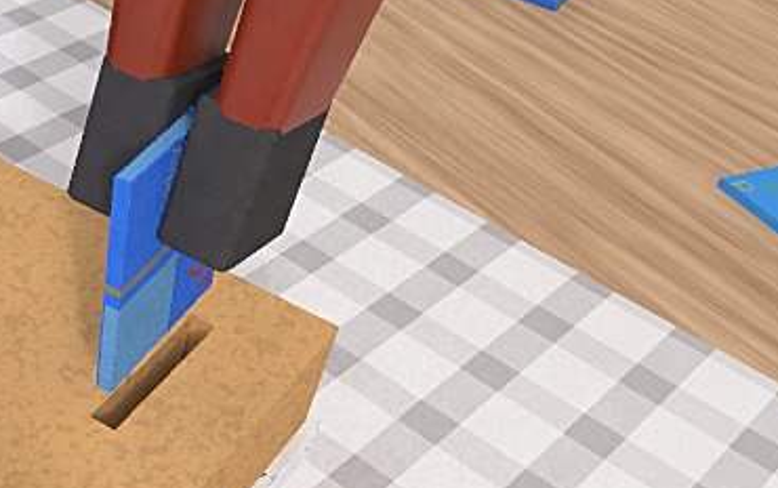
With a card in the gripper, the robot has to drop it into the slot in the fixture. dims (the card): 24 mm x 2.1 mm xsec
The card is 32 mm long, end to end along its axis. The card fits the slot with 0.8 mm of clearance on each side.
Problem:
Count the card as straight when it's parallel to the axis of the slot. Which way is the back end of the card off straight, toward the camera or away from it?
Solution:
Toward the camera, by 4°.

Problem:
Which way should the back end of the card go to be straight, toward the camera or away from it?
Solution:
Away from the camera, by 4°.

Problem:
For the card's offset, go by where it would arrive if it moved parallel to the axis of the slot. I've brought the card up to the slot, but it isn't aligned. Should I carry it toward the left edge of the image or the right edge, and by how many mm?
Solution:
The right edge, 0.9 mm

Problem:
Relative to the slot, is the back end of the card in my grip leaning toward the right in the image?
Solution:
No

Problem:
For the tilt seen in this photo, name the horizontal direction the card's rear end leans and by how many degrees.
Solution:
Left, 4°

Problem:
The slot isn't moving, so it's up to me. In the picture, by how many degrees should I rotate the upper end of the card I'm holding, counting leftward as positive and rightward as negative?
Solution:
-4°

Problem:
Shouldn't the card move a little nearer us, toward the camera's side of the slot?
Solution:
No

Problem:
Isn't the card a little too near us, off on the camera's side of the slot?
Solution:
Yes
